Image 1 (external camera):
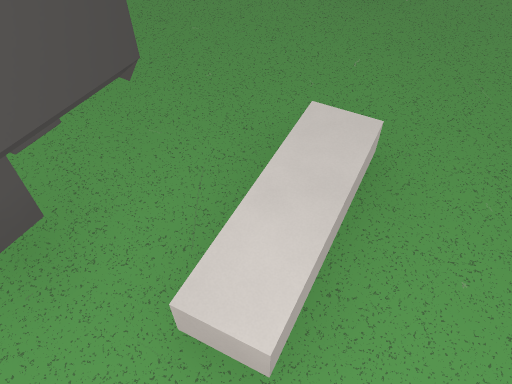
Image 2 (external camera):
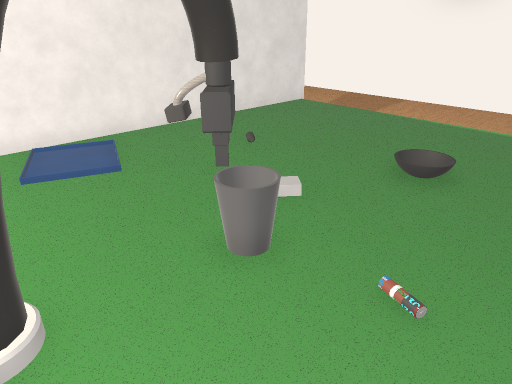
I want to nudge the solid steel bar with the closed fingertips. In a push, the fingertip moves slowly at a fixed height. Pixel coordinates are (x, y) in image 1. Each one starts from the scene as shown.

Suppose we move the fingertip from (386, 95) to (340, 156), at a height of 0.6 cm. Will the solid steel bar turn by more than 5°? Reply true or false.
false

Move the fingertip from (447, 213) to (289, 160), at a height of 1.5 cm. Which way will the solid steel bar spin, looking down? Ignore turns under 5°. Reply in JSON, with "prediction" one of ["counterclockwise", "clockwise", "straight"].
{"prediction": "counterclockwise"}

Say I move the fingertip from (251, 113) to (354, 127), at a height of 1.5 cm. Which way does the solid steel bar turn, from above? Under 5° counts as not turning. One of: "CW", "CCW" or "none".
CW

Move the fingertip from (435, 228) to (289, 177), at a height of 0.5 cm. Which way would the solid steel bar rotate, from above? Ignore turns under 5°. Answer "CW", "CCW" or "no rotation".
CCW

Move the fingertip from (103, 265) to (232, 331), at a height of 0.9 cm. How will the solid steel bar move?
It slides, and turns counterclockwise by about 20° (seen from above).

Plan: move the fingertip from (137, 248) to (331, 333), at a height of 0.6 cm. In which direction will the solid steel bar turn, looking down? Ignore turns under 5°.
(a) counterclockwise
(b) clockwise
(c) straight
a

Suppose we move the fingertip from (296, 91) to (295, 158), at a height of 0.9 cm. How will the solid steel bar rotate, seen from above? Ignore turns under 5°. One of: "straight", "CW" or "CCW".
CW
